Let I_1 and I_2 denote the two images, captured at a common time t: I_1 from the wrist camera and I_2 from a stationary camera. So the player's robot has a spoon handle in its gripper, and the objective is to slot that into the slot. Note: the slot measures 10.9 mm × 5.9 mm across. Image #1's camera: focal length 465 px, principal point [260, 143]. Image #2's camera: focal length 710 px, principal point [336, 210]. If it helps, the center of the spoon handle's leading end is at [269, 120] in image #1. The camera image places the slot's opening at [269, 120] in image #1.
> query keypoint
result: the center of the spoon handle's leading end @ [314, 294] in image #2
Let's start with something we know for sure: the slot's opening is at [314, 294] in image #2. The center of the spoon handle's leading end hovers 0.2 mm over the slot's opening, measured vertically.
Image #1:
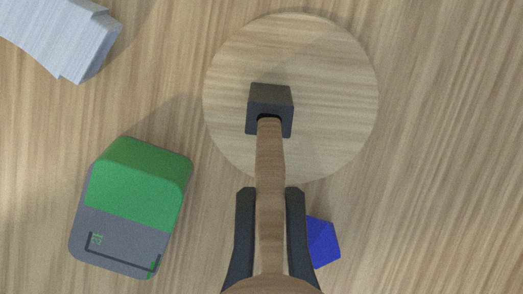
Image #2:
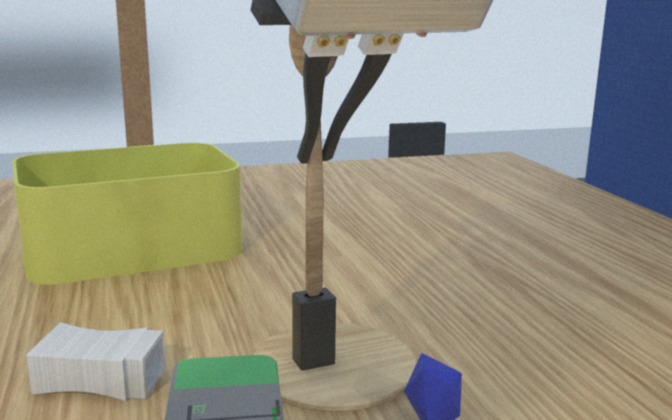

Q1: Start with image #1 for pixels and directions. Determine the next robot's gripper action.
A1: Turn the spoon handle 7° clockwise, as seen from its rear end. Then slide it straight in.
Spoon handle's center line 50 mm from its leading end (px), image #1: [269, 164]
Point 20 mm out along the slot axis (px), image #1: [269, 135]
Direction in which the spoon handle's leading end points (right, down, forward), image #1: [0.01, -0.33, 0.94]
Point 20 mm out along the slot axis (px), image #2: [314, 259]
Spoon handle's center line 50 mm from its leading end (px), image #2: [314, 202]
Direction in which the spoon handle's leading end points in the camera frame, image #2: [-0.01, 0.96, 0.29]
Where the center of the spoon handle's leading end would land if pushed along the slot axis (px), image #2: [314, 294]
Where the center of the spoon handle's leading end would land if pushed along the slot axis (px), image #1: [269, 120]
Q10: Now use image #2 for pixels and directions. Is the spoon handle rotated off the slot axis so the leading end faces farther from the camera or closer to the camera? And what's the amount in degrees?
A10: 0°
